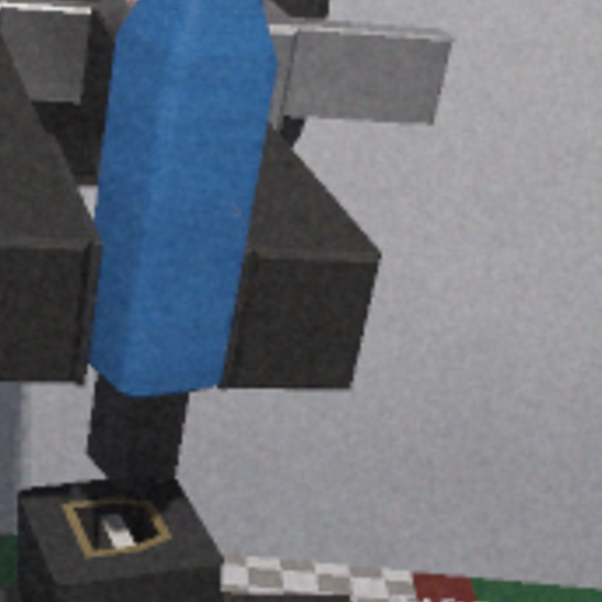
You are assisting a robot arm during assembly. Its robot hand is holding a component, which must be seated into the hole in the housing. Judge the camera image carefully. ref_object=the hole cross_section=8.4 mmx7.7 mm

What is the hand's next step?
Swing the component's back end 5° left, pivoting on its tip. Twist it 12° clockwise, as seen from its back end. Shift the component 1.3 mm left and 1.9 mm to the near side. Then push it straight in.
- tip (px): [132, 470]
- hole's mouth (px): [117, 524]
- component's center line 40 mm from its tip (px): [188, 100]
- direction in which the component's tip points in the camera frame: [-0.11, 0.87, 0.49]
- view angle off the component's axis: 60°
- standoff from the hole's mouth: 5.8 mm
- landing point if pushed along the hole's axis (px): [130, 515]
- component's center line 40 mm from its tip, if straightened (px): [150, 100]
